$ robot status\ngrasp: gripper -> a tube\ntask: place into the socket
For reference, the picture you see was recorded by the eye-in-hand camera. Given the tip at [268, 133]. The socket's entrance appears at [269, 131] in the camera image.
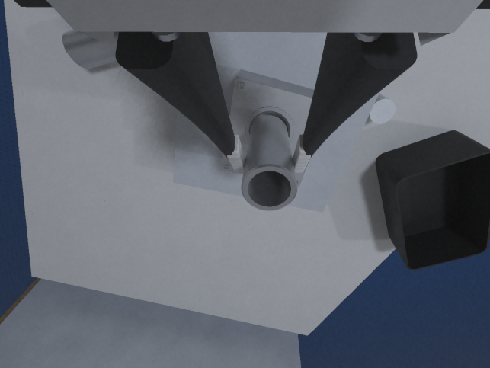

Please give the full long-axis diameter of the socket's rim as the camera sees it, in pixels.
37 px
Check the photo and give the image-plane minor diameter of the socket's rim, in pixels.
35 px
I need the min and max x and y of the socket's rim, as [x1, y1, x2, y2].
[251, 113, 288, 148]
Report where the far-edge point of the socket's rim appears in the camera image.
[269, 148]
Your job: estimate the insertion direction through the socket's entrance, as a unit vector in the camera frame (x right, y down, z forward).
[-0.02, -0.53, 0.85]
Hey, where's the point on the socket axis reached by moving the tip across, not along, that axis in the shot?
[269, 134]
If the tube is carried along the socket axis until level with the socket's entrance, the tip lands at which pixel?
[268, 131]
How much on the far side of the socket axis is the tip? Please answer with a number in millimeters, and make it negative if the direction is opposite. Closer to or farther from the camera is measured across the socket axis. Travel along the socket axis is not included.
-1
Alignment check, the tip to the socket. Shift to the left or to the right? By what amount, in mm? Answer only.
right, 1 mm
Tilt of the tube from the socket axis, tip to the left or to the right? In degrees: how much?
0°
